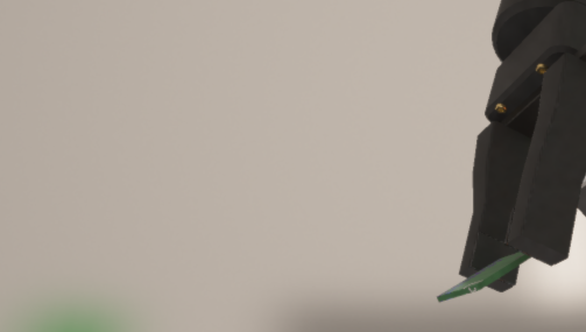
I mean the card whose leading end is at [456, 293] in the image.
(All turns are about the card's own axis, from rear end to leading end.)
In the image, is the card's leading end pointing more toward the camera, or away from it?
Toward
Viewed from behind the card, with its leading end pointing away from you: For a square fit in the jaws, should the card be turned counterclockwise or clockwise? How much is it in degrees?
7 deg clockwise
